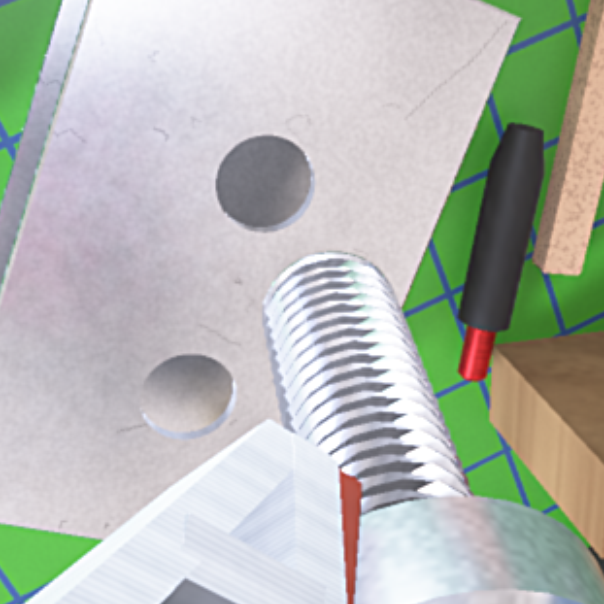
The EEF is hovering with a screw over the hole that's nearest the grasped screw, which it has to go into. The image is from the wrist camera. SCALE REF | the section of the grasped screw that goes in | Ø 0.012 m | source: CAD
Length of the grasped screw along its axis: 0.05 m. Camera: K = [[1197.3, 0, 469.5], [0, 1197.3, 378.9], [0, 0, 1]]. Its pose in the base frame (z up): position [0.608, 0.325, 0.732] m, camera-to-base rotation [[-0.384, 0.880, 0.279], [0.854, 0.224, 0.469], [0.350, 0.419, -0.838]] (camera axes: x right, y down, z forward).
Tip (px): [329, 308]
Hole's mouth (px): [266, 184]
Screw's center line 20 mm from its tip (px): [367, 439]
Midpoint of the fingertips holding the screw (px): [453, 592]
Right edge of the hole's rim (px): [315, 179]
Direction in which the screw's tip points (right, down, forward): [-0.24, -0.54, 0.81]
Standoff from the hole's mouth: 59.5 mm
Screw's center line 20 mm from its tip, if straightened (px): [397, 408]
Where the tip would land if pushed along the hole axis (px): [213, 139]
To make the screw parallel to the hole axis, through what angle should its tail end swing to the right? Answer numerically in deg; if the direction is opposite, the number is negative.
6.7
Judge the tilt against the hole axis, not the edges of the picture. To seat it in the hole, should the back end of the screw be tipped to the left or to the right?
right
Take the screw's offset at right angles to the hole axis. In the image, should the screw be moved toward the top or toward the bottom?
Bottom
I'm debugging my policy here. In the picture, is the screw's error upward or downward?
Upward
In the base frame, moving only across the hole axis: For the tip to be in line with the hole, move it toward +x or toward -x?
+x
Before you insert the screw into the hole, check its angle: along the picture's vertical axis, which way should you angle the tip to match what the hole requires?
Down
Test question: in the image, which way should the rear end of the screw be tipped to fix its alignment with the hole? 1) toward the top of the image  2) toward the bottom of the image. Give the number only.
1
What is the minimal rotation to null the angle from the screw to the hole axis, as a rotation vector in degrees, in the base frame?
[-3, -9, 0]
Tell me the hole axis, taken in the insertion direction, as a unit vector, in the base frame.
[0.00, 0.00, -1.00]
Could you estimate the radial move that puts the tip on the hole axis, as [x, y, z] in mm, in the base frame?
[3.6, 8.5, 0.0]
